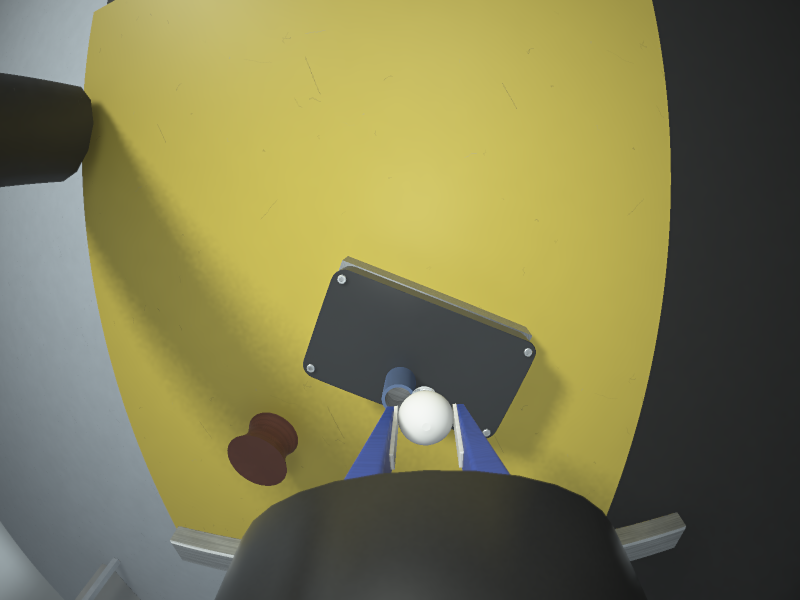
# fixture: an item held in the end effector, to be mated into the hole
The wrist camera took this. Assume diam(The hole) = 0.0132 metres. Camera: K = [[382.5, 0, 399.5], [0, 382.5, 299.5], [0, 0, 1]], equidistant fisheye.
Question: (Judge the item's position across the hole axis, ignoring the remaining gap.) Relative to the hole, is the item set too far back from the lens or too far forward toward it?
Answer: Too far forward toward the lens, 13.0 mm.
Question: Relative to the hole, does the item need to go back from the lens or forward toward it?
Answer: Back from the lens, 13.0 mm.
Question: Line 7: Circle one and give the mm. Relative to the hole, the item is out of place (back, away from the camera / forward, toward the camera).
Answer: Forward, toward the camera, 13.0 mm
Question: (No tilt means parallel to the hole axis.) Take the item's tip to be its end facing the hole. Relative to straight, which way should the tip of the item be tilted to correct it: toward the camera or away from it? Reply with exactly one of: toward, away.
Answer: toward
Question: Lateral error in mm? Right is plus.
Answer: 11.4 mm
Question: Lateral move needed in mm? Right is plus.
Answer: -11.4 mm
